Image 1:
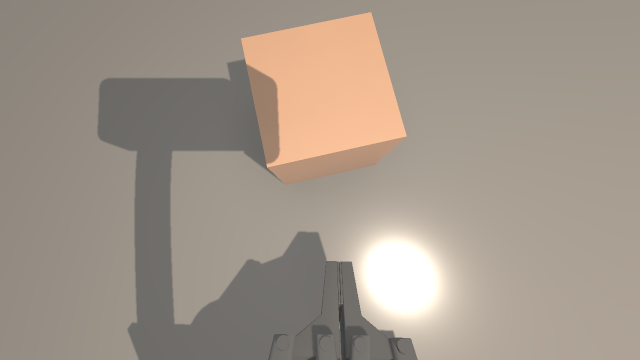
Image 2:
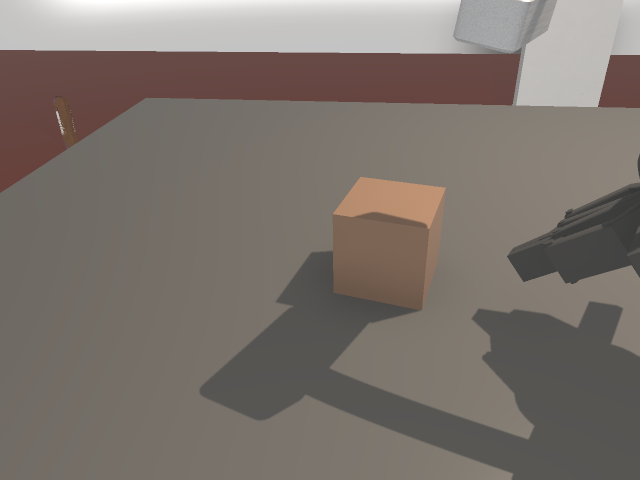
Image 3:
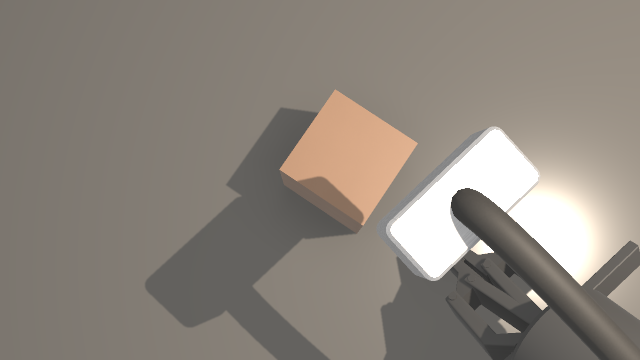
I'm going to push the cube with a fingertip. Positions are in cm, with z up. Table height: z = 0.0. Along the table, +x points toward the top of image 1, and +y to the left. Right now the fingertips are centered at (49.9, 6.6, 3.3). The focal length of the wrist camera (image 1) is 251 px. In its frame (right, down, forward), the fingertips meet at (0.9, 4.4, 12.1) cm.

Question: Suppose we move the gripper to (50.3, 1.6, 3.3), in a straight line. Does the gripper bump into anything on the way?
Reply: No.

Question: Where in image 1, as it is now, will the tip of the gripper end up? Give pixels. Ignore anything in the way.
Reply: (440, 261)
